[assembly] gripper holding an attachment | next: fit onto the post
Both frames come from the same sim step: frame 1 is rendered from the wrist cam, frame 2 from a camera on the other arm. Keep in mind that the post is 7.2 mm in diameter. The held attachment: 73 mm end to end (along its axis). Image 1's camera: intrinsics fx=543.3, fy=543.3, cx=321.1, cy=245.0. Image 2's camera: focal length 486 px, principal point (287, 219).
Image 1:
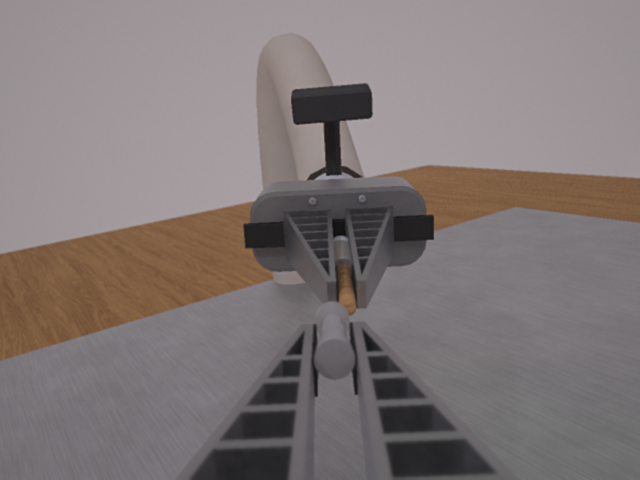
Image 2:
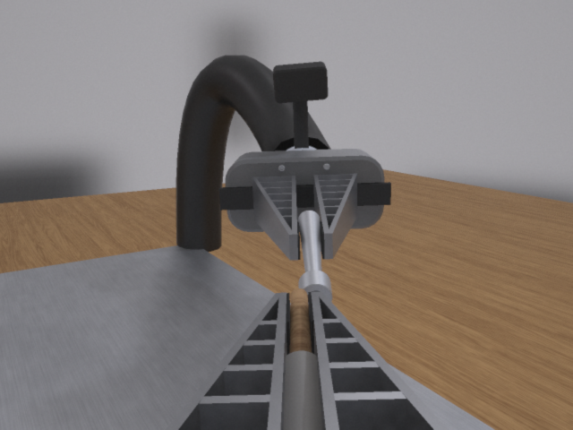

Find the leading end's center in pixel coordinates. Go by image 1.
(332, 317)
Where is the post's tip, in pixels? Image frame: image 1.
(348, 309)
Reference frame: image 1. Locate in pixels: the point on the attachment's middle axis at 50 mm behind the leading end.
(333, 342)
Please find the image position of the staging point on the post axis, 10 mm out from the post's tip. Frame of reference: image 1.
(349, 318)
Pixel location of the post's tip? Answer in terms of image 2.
(298, 294)
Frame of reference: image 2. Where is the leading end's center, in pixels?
(315, 298)
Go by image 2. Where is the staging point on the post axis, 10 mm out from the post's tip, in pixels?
(298, 285)
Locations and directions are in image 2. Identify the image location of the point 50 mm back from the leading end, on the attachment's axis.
(310, 240)
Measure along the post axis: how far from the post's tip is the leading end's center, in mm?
2.1 mm
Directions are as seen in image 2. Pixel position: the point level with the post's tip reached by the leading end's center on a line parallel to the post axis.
(316, 300)
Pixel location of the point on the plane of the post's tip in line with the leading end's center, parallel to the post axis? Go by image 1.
(332, 315)
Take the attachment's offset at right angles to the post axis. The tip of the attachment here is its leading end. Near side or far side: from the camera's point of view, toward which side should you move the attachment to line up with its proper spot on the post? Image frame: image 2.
Near side
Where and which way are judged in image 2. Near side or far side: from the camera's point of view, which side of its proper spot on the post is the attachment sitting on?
Far side
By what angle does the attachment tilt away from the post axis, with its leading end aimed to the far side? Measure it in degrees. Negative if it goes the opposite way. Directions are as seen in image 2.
13
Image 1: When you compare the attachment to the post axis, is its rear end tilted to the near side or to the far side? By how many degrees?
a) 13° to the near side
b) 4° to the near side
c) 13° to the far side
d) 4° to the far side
a
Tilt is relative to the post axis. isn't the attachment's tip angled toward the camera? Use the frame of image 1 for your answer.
no
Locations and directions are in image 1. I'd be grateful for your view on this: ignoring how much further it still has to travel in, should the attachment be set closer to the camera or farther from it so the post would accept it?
closer
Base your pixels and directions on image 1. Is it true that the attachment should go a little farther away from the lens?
No
